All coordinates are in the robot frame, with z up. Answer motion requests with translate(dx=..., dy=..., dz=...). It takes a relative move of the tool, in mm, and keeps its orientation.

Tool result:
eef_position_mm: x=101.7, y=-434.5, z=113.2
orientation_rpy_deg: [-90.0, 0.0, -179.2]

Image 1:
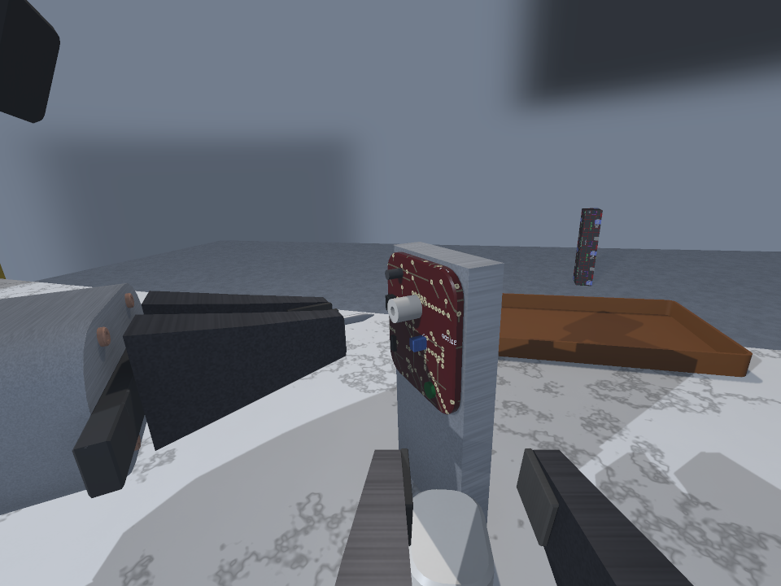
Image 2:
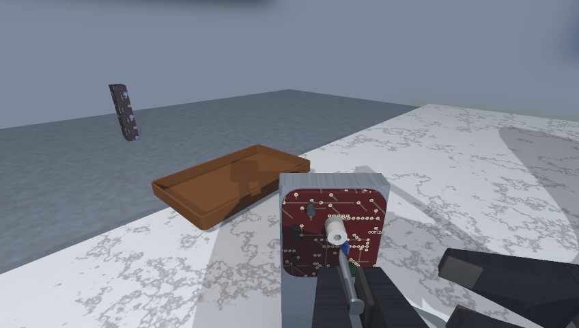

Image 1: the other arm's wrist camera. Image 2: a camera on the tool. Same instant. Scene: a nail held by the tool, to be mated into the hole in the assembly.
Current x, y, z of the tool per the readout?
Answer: x=101.7, y=-434.5, z=113.2
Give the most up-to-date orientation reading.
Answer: [-90.0, 0.0, -179.2]
